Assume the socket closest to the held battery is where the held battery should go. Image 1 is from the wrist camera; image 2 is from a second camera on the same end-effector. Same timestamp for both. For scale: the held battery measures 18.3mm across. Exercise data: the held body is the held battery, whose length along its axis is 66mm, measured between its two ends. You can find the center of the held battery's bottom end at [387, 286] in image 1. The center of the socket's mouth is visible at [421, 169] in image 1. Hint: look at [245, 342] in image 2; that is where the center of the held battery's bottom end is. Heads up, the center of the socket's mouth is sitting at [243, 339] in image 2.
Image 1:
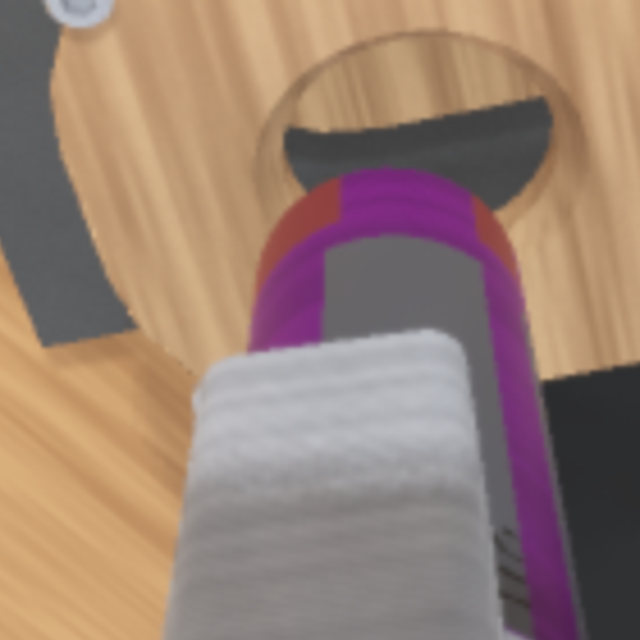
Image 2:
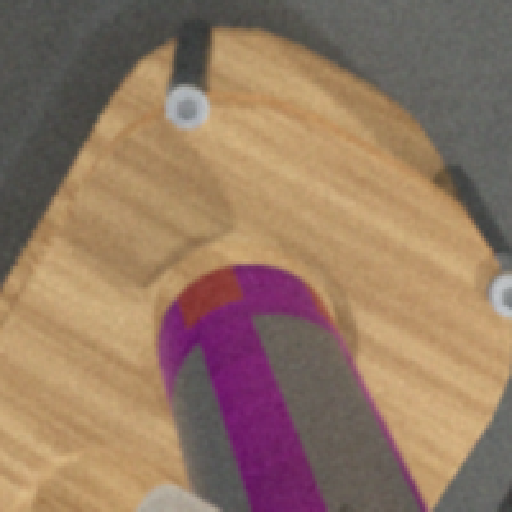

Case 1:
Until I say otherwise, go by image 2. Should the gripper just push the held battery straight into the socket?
Not yet. Tilt the held battery's tail end 10.6 degrees left and 7.8 degrees to the near side, pivoting on its tip. Move the held battery 4 mm to the far side. Then guide it straight in.
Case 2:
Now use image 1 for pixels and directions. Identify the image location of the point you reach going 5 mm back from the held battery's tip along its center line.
[389, 324]
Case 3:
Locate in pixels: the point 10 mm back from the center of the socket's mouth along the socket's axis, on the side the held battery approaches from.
[430, 261]
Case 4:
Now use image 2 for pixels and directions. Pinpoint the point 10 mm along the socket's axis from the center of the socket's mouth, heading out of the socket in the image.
[244, 380]
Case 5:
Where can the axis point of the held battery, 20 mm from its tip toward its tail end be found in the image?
[291, 468]
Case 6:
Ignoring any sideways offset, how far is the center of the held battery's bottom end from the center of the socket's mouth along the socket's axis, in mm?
10 mm
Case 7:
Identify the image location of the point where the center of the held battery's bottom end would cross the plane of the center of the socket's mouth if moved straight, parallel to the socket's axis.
[244, 305]
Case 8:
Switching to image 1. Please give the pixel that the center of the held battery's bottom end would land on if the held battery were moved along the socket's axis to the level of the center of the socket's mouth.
[382, 196]
